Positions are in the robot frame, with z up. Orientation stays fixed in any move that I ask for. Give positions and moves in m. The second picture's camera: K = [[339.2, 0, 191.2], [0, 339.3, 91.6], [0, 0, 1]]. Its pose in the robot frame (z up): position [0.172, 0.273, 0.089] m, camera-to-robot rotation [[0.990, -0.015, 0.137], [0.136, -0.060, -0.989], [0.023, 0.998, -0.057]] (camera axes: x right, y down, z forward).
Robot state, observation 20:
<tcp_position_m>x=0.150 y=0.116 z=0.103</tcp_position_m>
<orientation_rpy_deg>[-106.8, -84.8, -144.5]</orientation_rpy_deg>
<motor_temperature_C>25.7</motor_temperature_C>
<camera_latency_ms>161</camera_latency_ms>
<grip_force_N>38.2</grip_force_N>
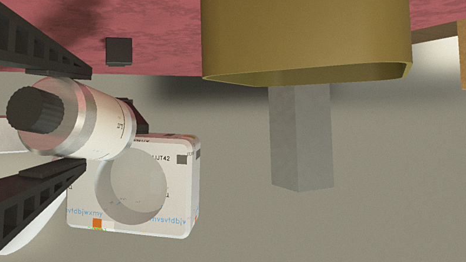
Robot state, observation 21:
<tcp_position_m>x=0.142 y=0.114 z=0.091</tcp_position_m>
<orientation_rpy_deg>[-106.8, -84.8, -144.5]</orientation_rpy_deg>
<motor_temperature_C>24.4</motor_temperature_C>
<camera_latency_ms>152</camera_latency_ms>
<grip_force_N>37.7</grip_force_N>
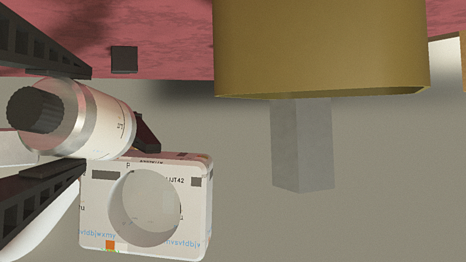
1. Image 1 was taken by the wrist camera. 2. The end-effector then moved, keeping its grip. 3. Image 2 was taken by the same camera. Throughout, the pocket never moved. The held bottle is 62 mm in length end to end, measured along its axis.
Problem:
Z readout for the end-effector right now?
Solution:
0.091

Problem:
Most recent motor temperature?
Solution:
24.4 C

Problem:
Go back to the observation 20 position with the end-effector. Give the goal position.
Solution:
x=0.150 y=0.116 z=0.103
